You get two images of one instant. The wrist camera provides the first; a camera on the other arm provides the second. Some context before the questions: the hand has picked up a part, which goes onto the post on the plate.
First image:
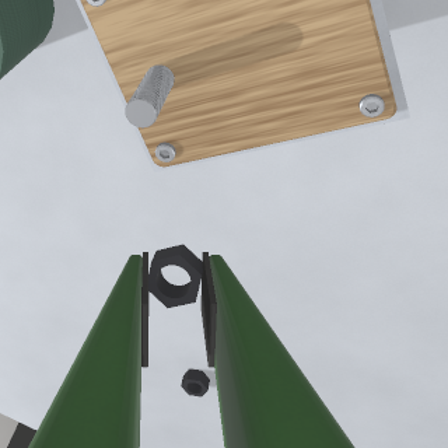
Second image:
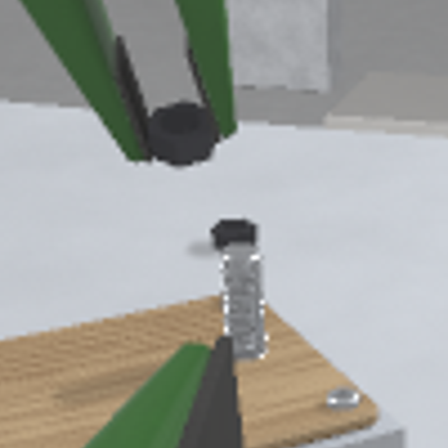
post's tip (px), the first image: (140, 114)
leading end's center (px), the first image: (177, 269)
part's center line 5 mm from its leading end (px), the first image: (174, 278)
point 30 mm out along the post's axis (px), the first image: (99, 187)
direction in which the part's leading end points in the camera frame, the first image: [0.19, -0.18, 0.97]
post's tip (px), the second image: (239, 251)
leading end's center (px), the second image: (184, 147)
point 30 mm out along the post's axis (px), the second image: (230, 95)
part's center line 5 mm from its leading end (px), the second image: (181, 128)
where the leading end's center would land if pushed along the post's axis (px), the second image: (185, 174)
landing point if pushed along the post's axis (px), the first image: (182, 254)

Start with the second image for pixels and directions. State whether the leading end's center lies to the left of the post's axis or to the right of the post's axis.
left

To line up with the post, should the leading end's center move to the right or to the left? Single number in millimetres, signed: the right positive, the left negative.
10

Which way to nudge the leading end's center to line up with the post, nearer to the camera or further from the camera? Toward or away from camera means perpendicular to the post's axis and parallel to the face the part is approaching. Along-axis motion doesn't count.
nearer

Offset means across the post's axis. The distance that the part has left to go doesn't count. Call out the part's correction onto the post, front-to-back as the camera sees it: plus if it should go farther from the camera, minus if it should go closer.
-42 mm

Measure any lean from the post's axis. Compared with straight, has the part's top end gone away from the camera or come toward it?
Toward
